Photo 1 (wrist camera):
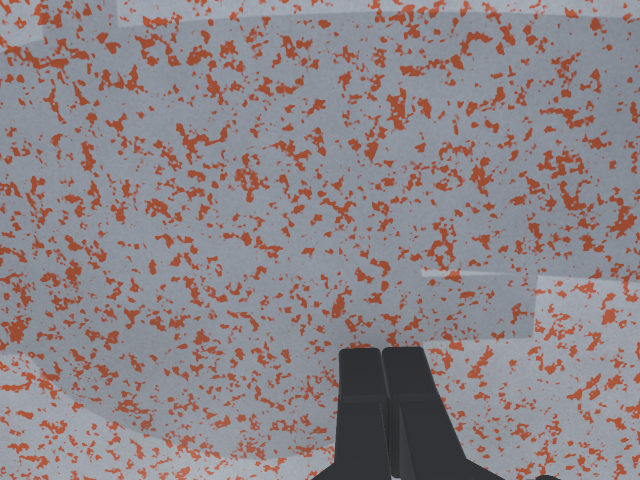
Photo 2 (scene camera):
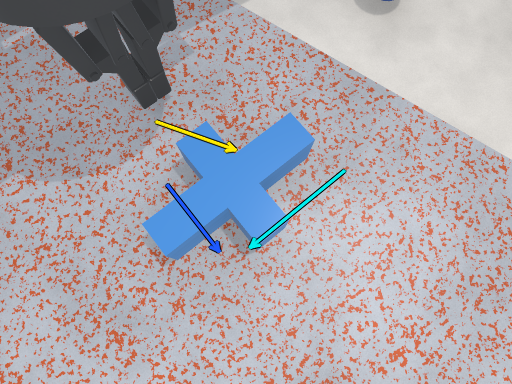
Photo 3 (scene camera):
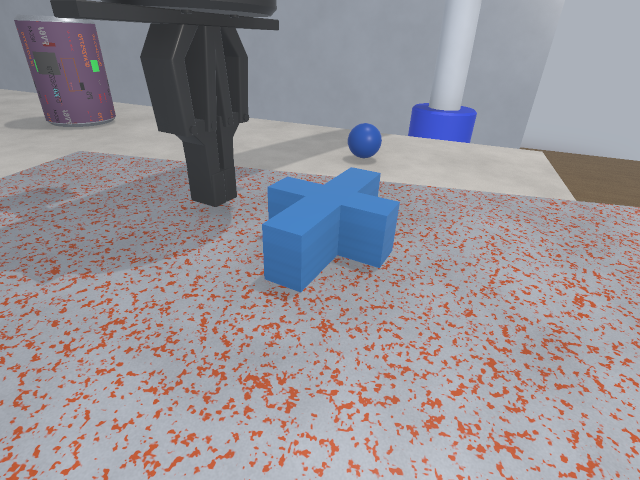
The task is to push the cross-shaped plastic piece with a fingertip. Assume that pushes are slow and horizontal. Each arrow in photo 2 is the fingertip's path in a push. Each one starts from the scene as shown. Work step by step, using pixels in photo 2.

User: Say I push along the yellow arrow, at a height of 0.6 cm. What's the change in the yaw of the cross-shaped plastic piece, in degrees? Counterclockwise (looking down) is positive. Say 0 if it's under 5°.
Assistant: Center of mass: [232, 187]
Path: [156, 121] to [235, 149]
Looking along the push, its line passes 2.4 cm left of the center of mass.
Pushing on the left turns it clockwise.
Answer: -18

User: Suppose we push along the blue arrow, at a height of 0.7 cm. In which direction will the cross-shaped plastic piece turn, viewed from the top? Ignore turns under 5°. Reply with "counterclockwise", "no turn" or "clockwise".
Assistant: Center of mass: [232, 187]
Path: [167, 185] to [218, 250]
Looking along the push, its line passes 2.7 cm right of the center of mass.
Pushing on the right turns it counterclockwise.
Answer: counterclockwise
